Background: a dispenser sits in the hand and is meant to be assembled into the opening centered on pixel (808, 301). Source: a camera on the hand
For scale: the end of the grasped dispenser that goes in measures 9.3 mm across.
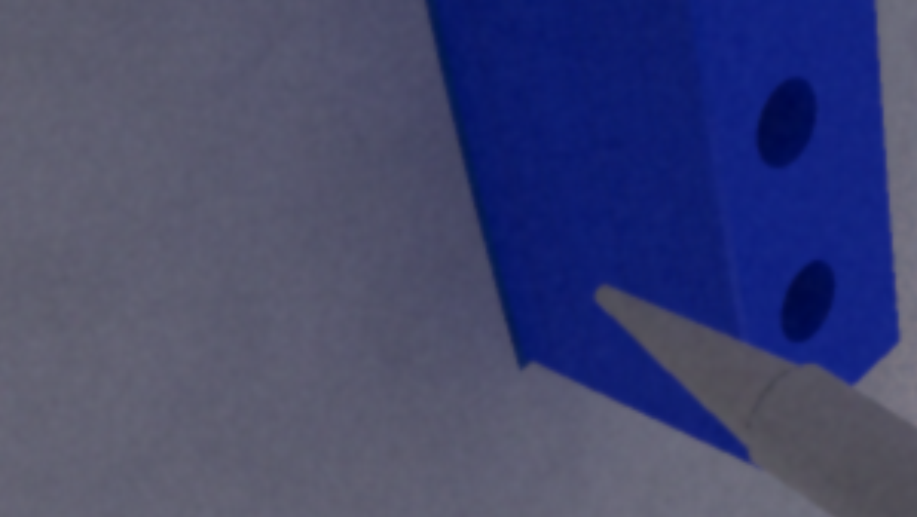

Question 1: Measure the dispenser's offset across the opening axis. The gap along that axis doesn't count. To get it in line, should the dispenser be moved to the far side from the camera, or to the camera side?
To the far side from the camera, 37.8 mm.
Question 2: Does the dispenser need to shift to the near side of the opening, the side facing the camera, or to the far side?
far
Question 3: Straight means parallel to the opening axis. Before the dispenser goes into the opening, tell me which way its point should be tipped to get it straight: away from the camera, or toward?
Away
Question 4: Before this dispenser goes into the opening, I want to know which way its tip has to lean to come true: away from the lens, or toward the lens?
Away from the lens
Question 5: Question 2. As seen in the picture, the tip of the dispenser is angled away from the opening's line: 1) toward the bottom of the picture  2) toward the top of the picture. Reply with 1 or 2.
2
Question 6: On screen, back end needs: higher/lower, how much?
Higher, 8.3°
